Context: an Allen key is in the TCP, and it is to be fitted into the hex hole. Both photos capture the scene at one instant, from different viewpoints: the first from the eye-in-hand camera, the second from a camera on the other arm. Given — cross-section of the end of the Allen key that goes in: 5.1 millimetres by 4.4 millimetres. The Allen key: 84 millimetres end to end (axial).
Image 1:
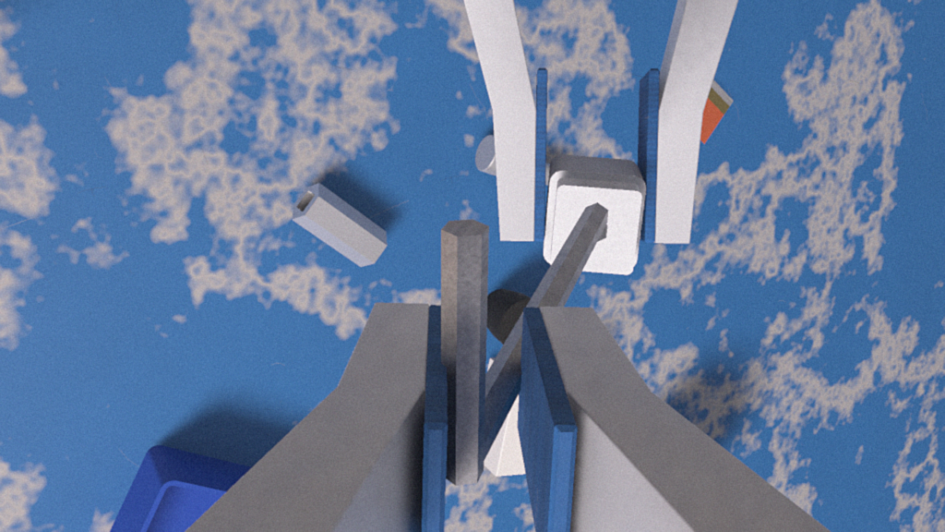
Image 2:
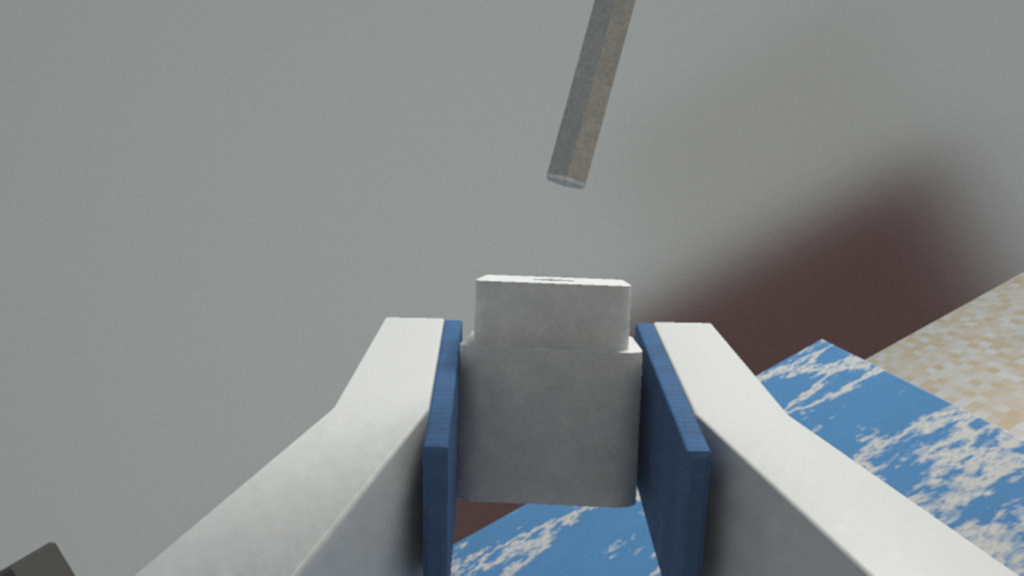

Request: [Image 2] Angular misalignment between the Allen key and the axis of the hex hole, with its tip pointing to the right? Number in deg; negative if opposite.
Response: -13.0
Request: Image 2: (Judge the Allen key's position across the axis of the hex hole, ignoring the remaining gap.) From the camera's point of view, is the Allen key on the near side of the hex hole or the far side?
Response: The near side.
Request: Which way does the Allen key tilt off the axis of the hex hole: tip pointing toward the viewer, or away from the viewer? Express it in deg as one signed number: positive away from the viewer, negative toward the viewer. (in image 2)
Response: -6.8
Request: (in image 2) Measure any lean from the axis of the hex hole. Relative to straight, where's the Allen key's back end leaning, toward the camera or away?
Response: It's leaning away from the camera.
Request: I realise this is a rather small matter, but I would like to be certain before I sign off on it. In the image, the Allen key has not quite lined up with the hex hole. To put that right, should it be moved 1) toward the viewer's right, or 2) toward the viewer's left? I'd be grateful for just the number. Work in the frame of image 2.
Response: 2
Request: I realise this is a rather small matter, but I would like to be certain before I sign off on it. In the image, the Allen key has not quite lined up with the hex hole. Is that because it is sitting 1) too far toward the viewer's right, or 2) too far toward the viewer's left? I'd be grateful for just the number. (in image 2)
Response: 1
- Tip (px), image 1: (596, 214)
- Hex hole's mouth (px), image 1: (595, 230)
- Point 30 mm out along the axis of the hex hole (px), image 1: (603, 277)
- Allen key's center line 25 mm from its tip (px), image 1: (568, 265)
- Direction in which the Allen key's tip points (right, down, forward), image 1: [0.31, -0.39, 0.87]
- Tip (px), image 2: (565, 183)
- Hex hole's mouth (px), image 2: (553, 280)
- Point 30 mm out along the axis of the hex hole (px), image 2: (563, 22)
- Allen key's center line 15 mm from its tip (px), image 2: (600, 54)
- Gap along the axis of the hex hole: 11.0 mm
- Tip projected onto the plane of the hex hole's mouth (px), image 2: (561, 282)
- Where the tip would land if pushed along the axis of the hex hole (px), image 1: (594, 200)
